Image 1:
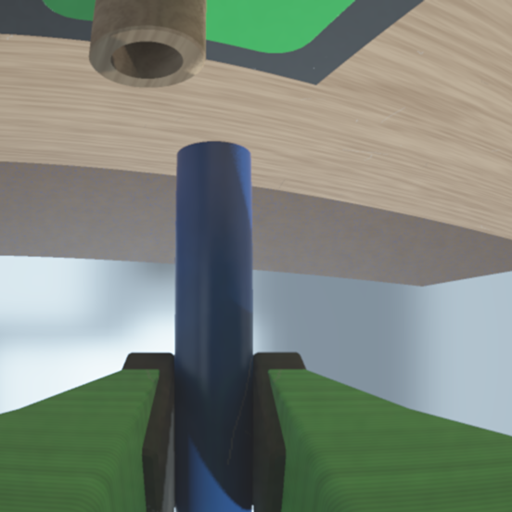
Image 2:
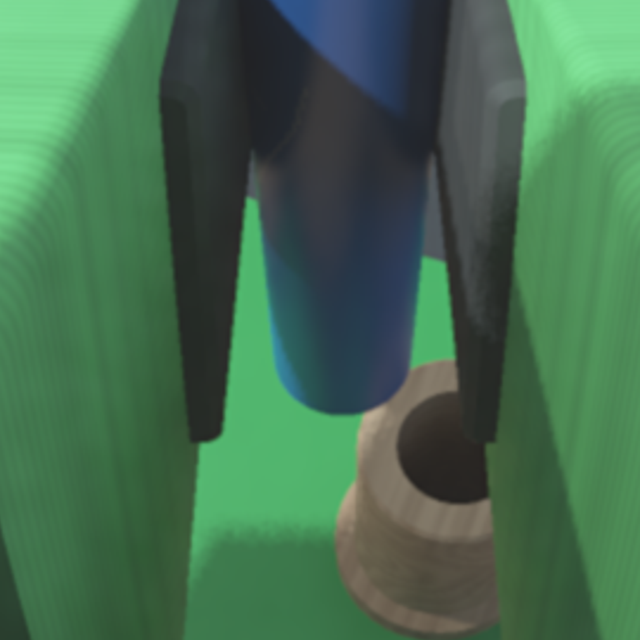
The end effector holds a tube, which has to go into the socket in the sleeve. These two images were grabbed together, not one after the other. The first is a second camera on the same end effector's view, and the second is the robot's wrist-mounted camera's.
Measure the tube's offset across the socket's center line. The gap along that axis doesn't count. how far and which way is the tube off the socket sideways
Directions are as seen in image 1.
10.3 mm right

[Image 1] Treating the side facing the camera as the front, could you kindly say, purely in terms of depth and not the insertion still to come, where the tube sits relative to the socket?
Behind it

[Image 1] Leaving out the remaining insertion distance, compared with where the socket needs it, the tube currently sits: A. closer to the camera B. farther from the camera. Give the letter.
B

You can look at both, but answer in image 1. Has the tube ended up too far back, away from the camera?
Yes
